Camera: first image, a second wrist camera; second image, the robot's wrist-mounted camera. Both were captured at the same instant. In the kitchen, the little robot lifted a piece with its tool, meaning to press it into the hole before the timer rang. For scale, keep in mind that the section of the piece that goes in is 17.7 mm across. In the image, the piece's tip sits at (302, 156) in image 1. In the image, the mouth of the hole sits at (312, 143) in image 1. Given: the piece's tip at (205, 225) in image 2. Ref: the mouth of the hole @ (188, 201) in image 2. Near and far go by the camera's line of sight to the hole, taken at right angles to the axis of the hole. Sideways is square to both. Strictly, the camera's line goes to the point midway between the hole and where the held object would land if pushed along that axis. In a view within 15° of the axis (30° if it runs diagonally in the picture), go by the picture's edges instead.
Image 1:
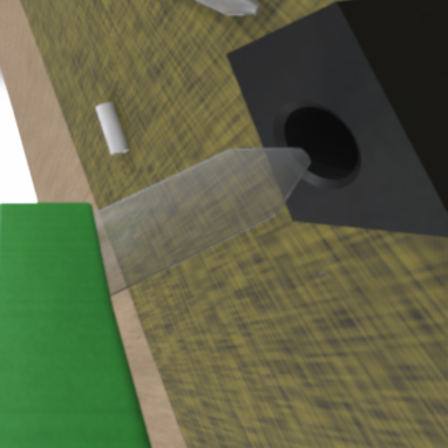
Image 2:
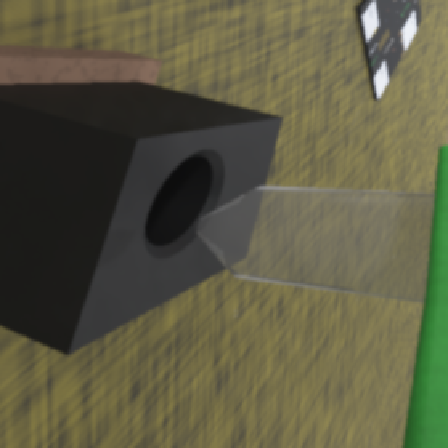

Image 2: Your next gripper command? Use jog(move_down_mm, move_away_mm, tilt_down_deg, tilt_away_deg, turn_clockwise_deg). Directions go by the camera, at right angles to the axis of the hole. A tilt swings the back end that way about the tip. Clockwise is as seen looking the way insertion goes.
jog(-3.5, 0.7, 8, 16, 0)
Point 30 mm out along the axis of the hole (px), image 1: (222, 166)
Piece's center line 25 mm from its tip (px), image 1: (219, 196)
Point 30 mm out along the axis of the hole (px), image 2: (295, 235)
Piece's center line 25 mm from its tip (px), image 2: (288, 233)
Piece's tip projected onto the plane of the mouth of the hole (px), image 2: (177, 217)
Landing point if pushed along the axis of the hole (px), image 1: (325, 150)
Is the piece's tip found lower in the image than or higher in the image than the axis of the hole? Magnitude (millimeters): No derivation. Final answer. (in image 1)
Lower, 2.4 mm
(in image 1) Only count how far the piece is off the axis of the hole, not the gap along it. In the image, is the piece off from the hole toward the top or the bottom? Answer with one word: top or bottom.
bottom
